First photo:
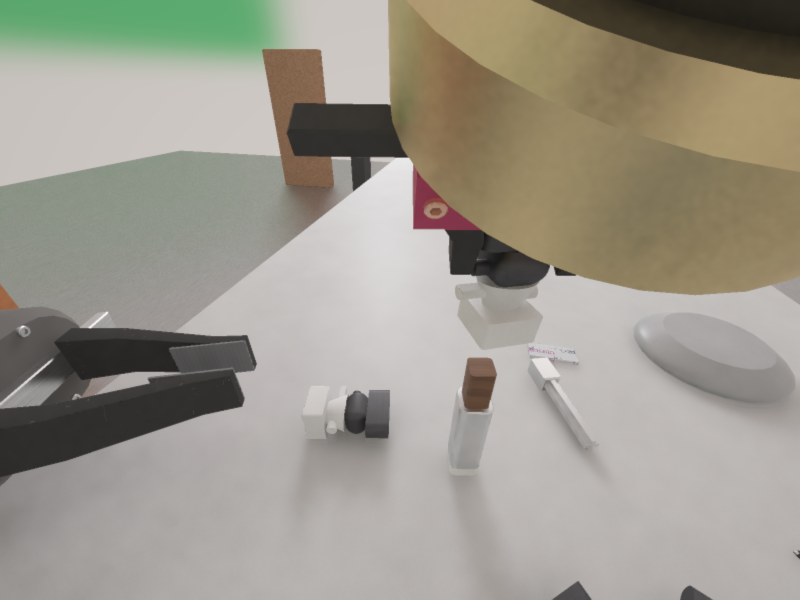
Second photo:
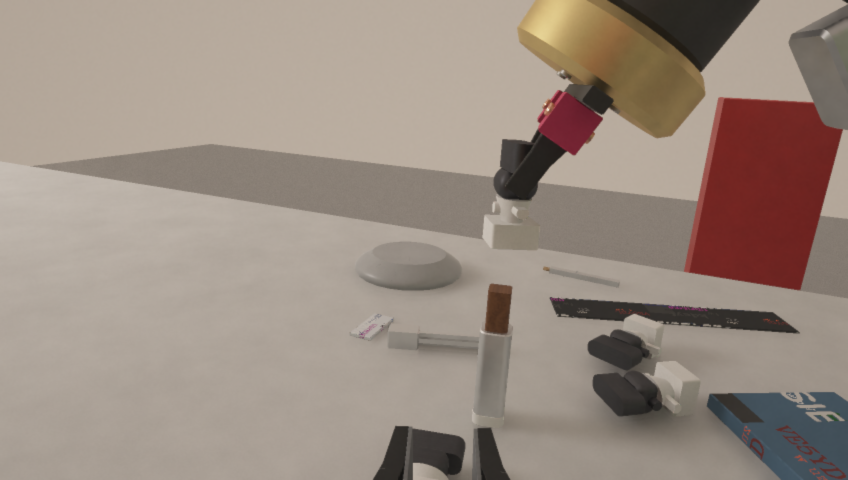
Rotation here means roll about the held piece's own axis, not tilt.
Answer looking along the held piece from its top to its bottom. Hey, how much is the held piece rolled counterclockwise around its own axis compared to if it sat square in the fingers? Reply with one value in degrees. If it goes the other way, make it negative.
15
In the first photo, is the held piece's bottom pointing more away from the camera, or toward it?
away
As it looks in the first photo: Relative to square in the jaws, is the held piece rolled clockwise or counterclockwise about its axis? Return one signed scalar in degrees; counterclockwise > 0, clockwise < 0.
15
